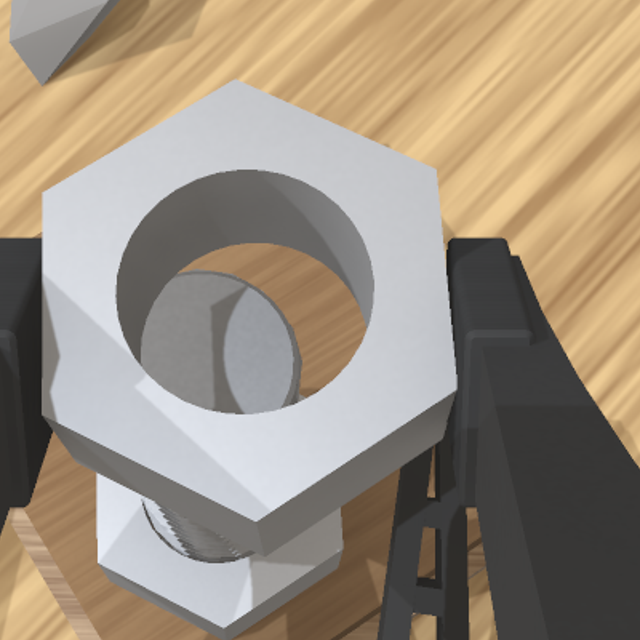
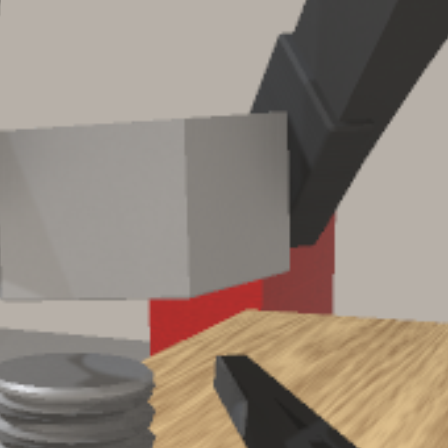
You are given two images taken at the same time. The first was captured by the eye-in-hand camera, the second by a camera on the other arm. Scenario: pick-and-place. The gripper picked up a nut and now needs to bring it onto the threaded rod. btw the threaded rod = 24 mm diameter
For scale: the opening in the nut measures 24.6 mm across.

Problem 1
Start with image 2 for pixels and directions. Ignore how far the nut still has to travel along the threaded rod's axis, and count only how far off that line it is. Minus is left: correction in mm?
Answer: -6.9 mm
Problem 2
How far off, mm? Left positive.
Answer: -6.9 mm
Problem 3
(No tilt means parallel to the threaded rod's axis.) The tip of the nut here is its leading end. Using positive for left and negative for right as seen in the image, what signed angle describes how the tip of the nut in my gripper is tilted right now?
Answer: -2°
